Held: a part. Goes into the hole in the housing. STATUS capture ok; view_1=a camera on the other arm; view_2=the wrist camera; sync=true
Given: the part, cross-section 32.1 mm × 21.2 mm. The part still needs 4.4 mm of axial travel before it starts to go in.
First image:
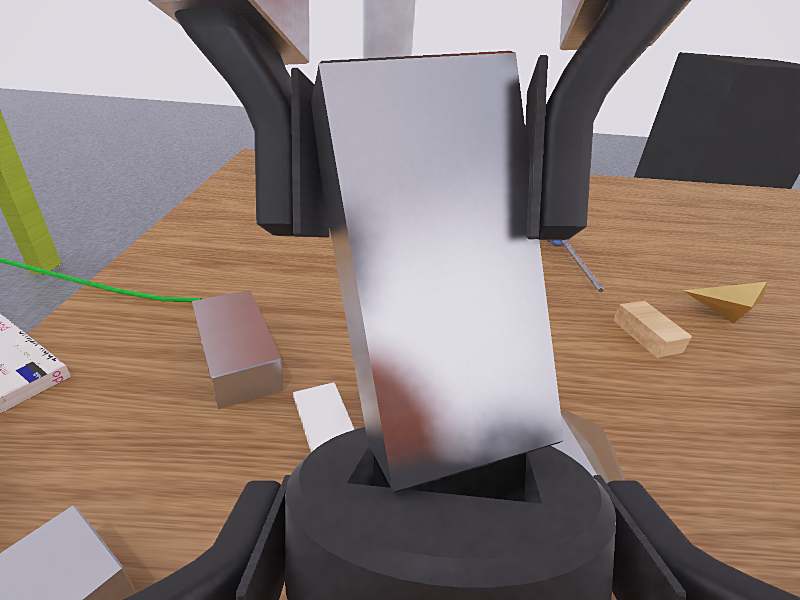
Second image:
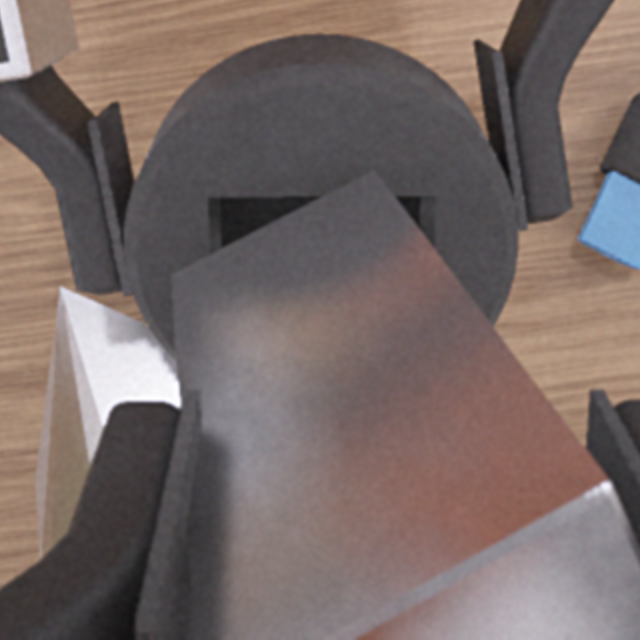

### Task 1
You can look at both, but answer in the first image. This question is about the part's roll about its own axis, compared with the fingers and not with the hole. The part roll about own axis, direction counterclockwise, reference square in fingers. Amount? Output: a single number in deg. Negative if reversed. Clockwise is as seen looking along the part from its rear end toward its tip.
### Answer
25
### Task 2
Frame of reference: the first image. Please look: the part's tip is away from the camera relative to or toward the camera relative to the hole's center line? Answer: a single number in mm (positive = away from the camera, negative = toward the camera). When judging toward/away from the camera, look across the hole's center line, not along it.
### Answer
0.0
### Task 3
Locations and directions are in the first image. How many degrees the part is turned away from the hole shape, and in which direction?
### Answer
25° counterclockwise
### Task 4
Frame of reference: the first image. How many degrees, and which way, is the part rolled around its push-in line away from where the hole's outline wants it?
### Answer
25° counterclockwise.
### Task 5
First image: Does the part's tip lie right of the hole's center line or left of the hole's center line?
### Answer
Right
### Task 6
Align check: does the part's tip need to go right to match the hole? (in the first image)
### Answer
No
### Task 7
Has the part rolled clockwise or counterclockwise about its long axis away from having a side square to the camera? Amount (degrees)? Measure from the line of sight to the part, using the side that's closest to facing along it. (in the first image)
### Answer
Counterclockwise, 19°
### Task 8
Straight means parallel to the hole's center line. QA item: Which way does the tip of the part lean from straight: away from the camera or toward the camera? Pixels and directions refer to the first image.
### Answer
The tip leans 5° away from the camera.
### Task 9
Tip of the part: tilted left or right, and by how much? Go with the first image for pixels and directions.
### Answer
Right by 10°
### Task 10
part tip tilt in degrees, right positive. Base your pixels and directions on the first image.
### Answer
10
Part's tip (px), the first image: (459, 444)
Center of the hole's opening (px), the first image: (445, 465)
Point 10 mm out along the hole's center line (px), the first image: (446, 415)
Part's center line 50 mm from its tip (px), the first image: (419, 183)
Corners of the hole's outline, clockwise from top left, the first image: (374, 437), (526, 450), (542, 503), (346, 483)
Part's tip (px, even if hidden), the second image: (304, 281)
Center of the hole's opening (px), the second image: (321, 265)
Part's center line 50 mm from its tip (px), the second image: (399, 527)
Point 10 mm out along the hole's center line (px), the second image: (323, 302)
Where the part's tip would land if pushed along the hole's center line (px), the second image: (304, 265)
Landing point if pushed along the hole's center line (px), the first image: (458, 466)
